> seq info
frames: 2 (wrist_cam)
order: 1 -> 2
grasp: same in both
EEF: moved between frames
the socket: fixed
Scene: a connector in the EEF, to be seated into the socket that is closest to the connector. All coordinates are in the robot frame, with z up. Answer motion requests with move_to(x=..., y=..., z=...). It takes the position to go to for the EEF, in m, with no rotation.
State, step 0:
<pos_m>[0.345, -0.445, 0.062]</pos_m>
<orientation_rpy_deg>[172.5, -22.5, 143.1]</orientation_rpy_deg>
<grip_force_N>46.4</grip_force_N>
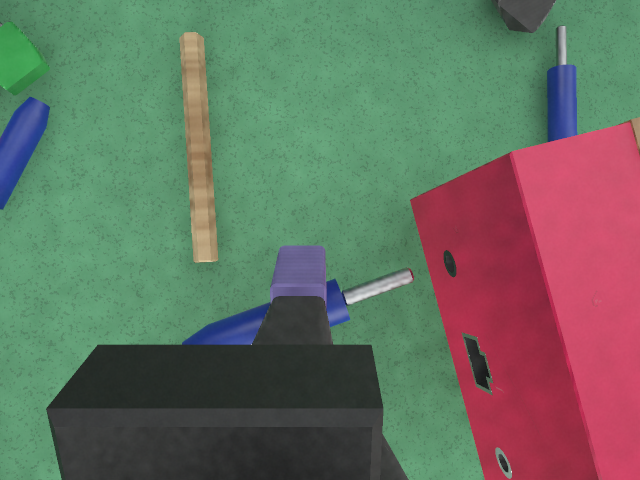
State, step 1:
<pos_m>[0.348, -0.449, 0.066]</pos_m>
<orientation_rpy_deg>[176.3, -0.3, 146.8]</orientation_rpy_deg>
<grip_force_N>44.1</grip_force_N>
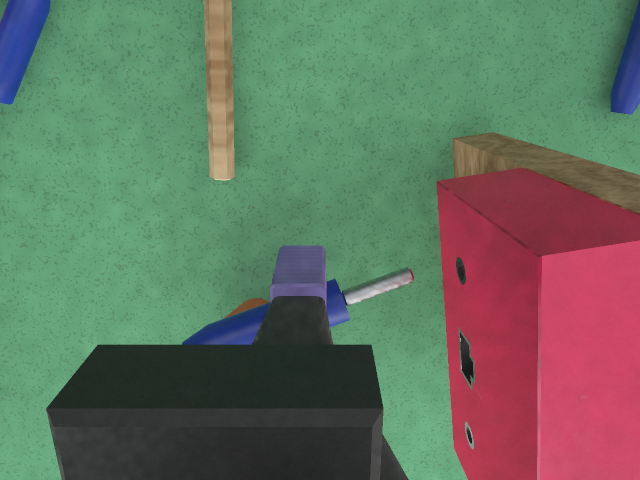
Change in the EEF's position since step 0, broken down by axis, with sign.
[0.003, -0.004, 0.004]
